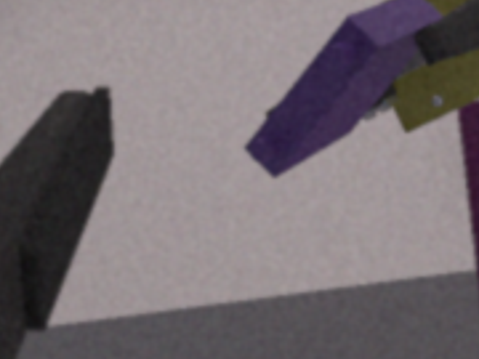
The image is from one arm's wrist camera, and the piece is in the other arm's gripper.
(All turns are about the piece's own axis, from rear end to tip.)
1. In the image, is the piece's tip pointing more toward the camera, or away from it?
Toward
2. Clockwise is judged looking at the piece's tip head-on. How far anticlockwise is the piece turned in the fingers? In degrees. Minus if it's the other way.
+22
